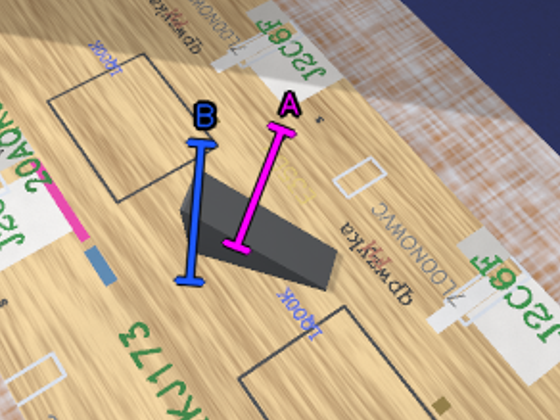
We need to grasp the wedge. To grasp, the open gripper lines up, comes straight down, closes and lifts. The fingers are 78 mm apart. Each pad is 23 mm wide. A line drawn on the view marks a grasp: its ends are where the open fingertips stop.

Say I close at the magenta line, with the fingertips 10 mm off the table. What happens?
A finger hits the wedge on the way in.
